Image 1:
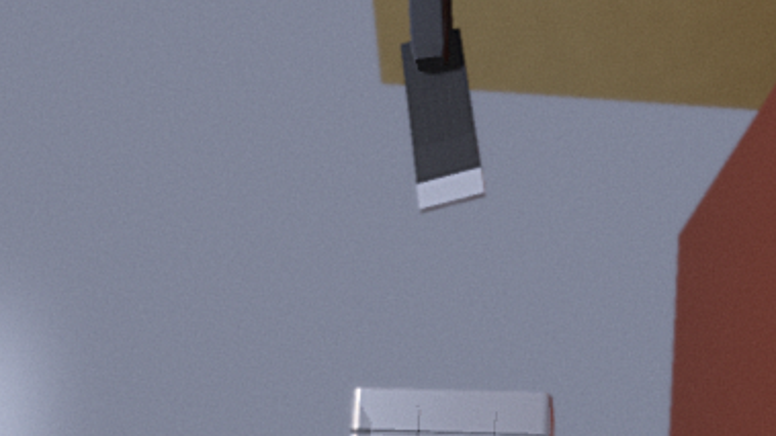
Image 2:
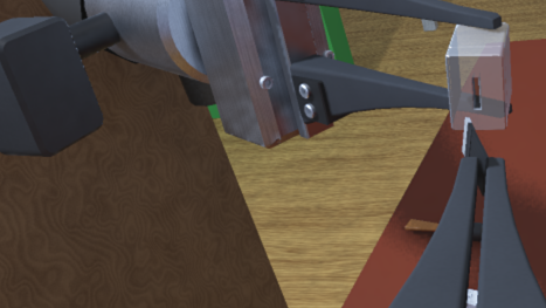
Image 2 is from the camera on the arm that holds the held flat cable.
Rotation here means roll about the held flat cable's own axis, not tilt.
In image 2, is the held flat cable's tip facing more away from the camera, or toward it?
Away
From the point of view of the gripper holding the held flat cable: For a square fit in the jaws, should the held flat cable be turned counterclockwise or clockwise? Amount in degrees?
Counterclockwise, 5.1°
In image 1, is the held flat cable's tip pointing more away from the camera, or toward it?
Toward
